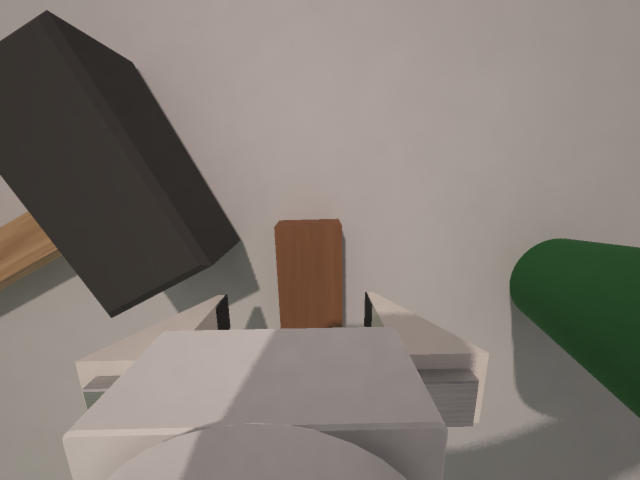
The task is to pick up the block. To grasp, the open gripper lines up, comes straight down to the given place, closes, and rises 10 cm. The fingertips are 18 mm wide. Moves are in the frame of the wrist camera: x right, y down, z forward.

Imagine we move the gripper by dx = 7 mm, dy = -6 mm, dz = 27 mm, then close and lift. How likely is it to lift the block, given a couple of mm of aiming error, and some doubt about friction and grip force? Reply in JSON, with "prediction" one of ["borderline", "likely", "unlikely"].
{"prediction": "likely"}

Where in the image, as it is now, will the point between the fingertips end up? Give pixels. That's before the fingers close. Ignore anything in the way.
(312, 288)

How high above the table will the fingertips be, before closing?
11 mm
